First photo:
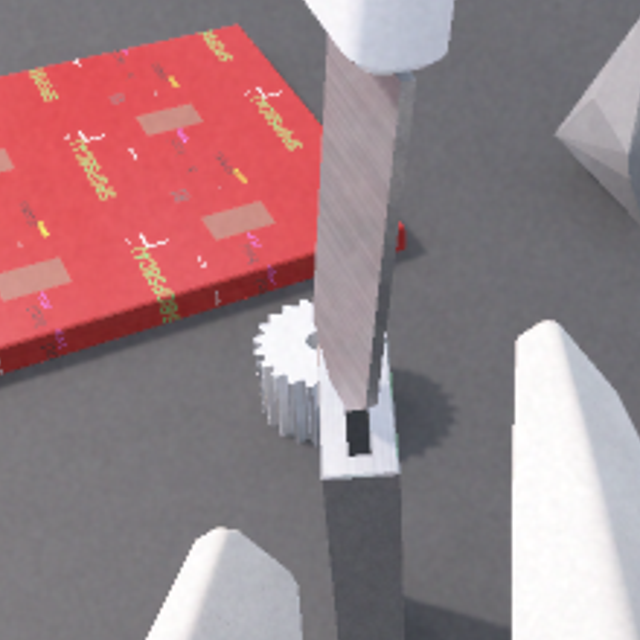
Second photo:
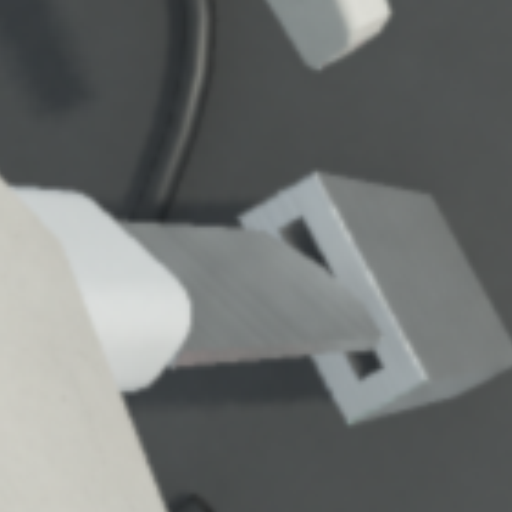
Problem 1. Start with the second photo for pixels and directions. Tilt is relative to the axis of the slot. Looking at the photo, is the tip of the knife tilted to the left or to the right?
To the right.
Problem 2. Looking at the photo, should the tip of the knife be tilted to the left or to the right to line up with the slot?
To the left.
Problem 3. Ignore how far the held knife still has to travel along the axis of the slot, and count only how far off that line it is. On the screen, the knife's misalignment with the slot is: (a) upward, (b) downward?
(a) upward
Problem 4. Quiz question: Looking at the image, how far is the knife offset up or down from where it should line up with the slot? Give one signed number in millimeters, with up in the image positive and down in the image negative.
+1 mm
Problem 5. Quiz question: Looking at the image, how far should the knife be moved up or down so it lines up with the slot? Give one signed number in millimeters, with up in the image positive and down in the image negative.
-1 mm
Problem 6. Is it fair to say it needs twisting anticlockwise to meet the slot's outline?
No
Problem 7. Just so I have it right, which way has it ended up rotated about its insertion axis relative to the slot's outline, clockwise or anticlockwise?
Anticlockwise
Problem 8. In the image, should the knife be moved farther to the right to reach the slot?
No
